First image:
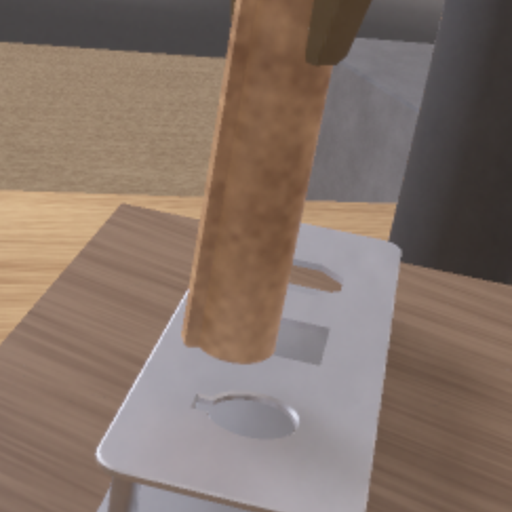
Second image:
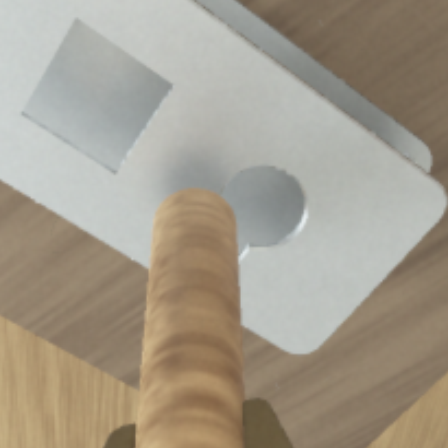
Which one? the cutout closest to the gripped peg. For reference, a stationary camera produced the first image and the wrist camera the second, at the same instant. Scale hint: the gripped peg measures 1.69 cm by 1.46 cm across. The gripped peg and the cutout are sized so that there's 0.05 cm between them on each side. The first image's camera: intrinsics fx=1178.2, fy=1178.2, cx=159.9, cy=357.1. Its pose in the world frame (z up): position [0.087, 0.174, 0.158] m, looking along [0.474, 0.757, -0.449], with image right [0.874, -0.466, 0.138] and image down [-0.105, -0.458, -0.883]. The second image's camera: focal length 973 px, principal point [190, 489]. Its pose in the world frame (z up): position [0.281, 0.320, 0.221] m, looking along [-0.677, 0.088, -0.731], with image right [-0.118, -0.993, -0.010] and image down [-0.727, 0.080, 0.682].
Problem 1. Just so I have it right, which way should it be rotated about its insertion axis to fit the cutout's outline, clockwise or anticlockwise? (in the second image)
Clockwise
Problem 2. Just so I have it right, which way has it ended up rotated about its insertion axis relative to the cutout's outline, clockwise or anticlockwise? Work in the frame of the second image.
Anticlockwise
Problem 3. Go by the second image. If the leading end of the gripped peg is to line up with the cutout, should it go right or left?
Right
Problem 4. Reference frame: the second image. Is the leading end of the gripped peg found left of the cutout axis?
Yes
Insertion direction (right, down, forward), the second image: [0.01, -0.68, 0.73]
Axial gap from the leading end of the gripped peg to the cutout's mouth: 7.0 mm
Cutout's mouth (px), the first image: [252, 414]
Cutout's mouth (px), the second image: [261, 209]
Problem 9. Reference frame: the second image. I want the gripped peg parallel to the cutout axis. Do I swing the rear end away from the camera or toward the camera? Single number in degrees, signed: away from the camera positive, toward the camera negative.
0.0
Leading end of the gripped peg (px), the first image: [234, 347]
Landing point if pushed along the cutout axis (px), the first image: [227, 380]
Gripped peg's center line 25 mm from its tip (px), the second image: [193, 303]
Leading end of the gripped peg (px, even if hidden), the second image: [194, 225]
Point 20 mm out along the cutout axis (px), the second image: [267, 267]
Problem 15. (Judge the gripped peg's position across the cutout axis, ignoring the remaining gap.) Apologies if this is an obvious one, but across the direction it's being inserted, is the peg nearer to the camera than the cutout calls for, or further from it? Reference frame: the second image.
nearer
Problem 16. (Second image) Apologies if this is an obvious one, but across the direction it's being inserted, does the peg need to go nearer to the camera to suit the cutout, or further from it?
further
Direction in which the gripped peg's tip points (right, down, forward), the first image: [-0.14, 0.88, 0.45]
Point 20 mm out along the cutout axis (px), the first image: [273, 311]
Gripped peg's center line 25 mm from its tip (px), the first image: [258, 217]
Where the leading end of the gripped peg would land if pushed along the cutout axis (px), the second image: [194, 206]
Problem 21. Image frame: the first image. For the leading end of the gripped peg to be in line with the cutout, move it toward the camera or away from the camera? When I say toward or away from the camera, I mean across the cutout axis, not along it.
Toward
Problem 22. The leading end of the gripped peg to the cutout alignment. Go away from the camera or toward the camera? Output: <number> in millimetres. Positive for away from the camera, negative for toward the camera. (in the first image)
-10.7
